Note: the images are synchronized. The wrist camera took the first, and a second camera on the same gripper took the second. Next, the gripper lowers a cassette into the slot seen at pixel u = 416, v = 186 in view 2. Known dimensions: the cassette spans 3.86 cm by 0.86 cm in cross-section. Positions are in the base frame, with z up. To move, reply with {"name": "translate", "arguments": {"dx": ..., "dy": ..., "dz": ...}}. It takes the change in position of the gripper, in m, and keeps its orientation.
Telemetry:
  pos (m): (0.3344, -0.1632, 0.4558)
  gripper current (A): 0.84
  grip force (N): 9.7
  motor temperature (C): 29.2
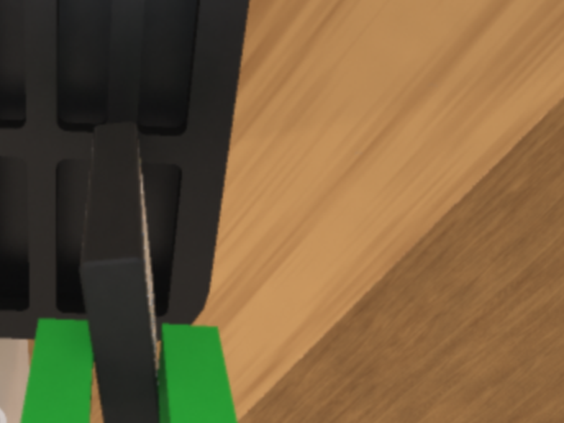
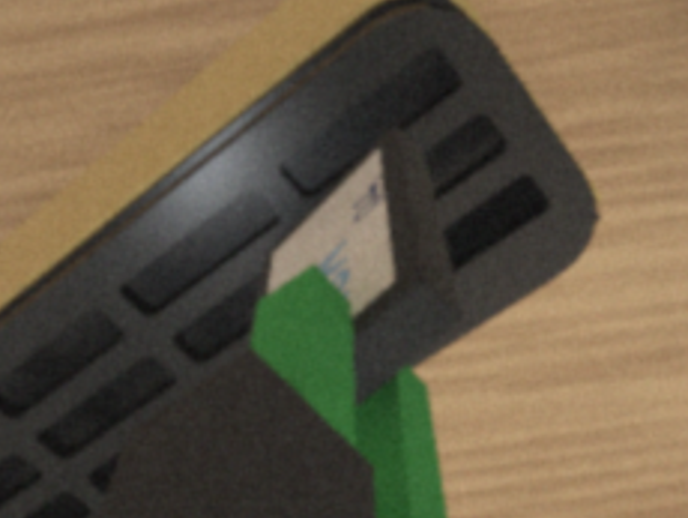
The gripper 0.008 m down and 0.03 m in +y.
{"name": "translate", "arguments": {"dx": 0.0000, "dy": 0.0300, "dz": -0.0080}}
